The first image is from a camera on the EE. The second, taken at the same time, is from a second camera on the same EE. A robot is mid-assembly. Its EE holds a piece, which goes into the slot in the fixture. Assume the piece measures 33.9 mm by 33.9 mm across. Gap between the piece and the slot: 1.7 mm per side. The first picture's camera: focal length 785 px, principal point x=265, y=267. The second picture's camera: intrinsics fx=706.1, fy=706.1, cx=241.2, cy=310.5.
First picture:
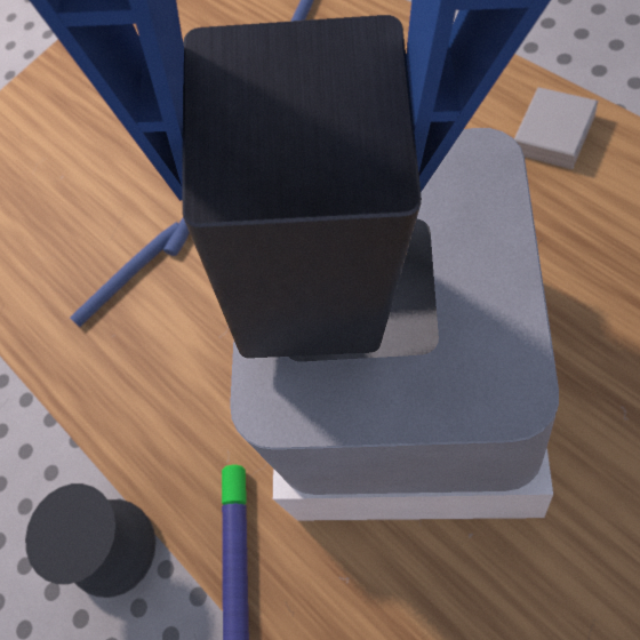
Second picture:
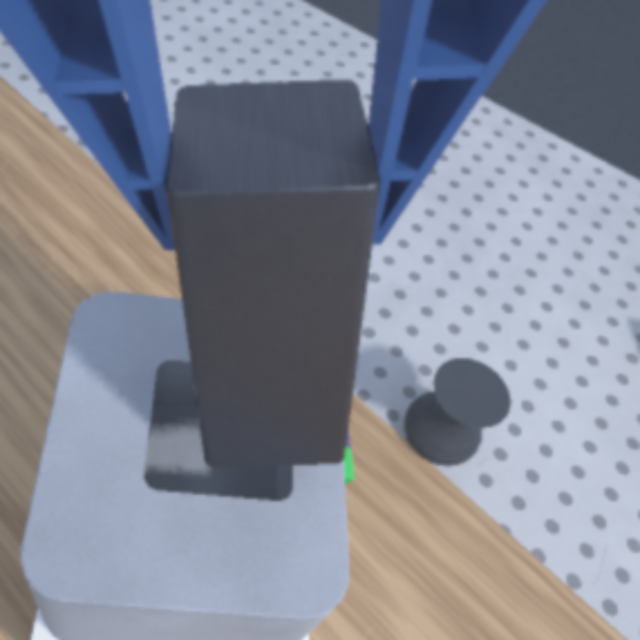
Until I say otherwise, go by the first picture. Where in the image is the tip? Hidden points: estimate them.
x=306, y=288

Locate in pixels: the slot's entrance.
x=358, y=288

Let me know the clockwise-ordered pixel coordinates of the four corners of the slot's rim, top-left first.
x=286, y=230, x=429, y=217, x=439, y=353, x=284, y=362

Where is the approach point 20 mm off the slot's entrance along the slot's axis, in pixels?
x=346, y=250

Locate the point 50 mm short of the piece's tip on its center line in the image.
x=301, y=202

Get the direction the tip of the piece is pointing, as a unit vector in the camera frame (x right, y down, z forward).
[0.07, 0.34, 0.94]

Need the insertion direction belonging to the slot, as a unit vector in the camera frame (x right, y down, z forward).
[0.24, 0.45, 0.86]

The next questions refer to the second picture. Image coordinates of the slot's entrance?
x=222, y=426

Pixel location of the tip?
x=272, y=408

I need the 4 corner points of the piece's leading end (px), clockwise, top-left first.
x=208, y=360, x=331, y=356, x=344, y=463, x=205, y=467

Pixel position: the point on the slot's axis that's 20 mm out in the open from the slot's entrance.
x=231, y=389

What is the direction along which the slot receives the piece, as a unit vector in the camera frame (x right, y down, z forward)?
[-0.13, 0.58, 0.81]

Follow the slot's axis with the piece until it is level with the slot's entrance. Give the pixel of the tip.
x=267, y=422

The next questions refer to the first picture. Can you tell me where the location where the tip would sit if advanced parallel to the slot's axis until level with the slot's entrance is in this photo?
x=312, y=301

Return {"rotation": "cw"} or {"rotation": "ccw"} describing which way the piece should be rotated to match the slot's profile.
{"rotation": "cw"}

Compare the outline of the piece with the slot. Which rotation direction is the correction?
Clockwise

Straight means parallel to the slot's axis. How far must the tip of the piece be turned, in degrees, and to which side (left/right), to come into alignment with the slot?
7.1 degrees, right

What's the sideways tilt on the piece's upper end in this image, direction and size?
Right, 7.1°

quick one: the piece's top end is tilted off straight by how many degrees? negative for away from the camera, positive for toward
+10.3°

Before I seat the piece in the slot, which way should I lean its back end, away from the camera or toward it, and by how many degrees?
Away from the camera, by 10.3 degrees.
